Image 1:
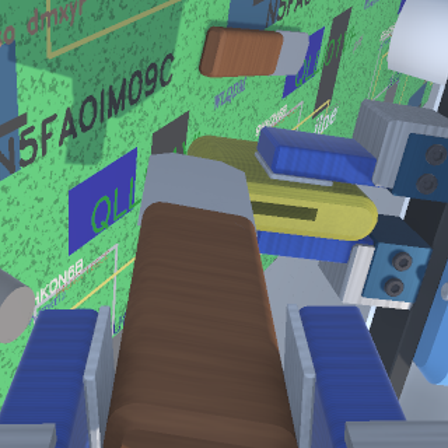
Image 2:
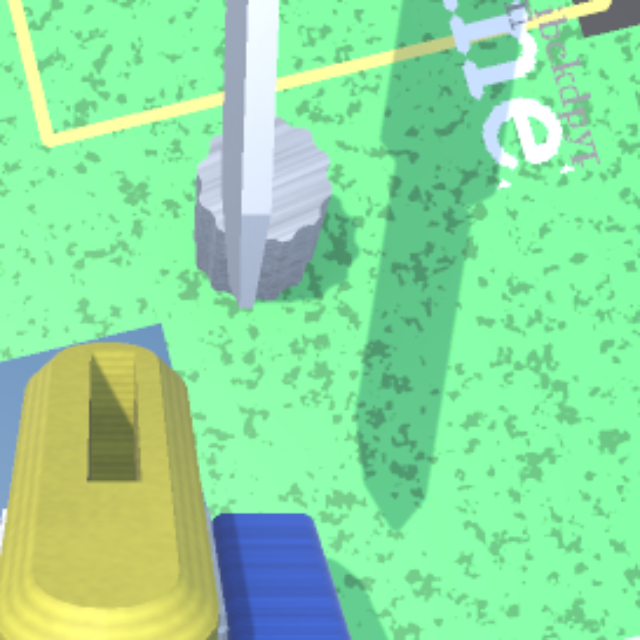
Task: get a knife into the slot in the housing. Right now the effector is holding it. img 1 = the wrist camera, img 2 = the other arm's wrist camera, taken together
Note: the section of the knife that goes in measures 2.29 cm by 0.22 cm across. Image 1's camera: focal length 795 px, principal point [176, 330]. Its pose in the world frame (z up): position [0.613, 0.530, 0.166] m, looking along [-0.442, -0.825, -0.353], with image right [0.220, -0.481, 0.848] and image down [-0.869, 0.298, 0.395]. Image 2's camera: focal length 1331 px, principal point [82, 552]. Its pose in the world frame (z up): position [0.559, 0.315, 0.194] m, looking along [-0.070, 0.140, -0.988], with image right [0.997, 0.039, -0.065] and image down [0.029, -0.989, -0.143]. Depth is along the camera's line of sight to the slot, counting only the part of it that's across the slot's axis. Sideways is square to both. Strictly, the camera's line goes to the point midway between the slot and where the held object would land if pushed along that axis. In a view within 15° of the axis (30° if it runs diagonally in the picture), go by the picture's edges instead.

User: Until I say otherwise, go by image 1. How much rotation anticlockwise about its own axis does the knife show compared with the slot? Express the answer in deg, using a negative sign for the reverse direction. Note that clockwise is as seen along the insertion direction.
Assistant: -0.8

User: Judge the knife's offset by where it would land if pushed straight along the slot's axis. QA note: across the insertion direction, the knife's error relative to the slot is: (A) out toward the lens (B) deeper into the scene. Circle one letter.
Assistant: A

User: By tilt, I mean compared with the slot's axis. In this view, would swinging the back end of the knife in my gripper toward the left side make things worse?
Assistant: Yes

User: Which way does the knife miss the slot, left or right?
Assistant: left

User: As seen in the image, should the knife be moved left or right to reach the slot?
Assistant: Right

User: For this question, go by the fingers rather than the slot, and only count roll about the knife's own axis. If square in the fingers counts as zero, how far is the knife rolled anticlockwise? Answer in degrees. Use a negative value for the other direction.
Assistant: -11.5

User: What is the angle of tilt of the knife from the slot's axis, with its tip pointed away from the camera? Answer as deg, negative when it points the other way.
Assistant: 4.9

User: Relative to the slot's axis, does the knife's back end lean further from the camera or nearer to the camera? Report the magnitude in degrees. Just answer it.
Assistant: 4.9° nearer

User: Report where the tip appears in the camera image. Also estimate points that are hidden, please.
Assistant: [196, 159]

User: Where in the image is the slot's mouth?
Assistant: [272, 209]

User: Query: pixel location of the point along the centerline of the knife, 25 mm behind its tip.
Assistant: [196, 189]

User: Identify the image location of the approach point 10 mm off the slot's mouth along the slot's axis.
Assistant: [281, 223]

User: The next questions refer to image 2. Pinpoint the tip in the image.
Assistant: [240, 295]

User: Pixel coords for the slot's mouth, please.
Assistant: [113, 408]

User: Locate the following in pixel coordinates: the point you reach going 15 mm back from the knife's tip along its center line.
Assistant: [246, 110]

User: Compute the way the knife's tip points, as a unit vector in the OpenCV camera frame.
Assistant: [0.01, 0.94, 0.35]

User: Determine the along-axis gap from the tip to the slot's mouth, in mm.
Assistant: 1.2

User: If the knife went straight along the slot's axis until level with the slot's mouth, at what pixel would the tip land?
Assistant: [239, 309]

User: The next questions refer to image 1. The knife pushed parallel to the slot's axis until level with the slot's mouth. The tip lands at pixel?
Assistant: [195, 157]

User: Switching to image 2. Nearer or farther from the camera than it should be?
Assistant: farther

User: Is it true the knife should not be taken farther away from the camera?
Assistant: Yes

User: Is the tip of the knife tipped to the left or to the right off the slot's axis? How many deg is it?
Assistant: 0.7° right

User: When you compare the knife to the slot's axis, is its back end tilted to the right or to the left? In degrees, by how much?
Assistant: 0.7° left
